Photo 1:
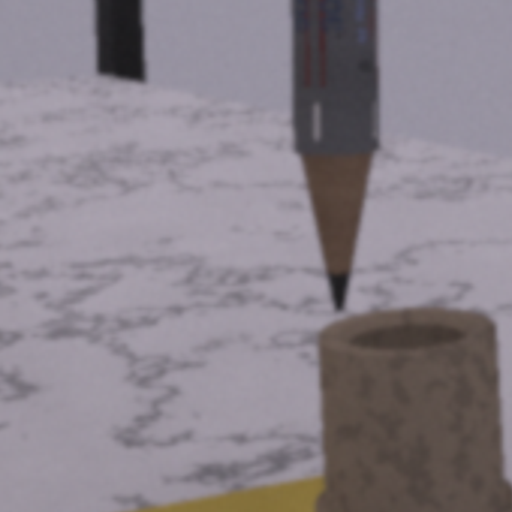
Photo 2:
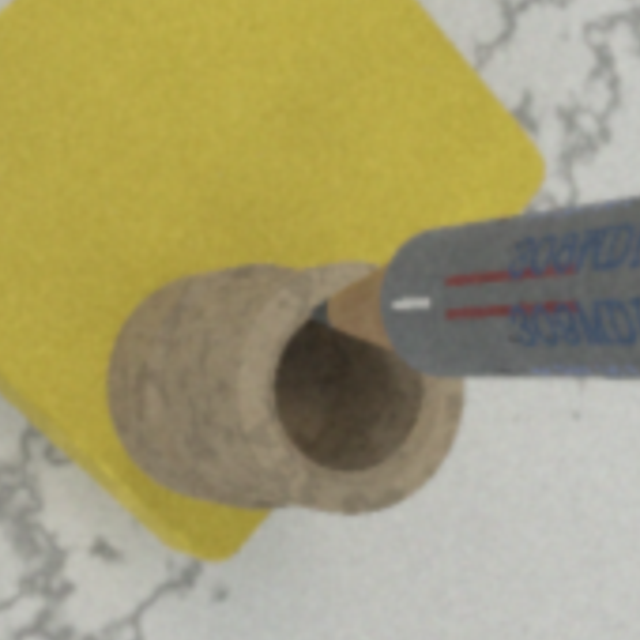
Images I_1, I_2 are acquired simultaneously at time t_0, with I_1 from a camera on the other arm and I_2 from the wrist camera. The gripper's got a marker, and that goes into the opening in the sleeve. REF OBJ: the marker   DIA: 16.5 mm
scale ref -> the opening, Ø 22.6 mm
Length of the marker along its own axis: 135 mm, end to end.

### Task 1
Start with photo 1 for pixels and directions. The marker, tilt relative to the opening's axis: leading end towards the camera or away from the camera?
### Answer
Towards

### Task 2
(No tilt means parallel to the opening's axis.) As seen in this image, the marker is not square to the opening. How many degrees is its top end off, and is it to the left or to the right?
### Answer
2 degrees, to the right

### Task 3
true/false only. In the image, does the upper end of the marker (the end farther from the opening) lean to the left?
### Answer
false

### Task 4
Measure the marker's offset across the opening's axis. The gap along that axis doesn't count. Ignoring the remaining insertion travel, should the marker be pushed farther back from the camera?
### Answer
Yes.

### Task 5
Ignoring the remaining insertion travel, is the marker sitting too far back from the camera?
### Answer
No.
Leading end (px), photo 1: (339, 311)
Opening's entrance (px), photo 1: (407, 330)
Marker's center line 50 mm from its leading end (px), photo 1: (335, 42)
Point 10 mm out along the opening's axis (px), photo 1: (404, 276)
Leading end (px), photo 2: (315, 312)
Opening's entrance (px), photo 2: (356, 388)
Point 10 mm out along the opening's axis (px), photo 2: (391, 389)
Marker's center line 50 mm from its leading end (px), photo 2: (561, 294)
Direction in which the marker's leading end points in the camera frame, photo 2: [-0.51, -0.03, 0.86]
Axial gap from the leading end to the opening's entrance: 4.9 mm
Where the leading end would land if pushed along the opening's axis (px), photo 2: (299, 314)
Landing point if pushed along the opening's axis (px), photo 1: (340, 338)

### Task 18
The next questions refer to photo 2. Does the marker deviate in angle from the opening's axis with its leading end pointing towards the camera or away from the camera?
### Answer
Towards

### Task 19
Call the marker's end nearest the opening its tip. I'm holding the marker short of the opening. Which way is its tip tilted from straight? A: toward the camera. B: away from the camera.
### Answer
A
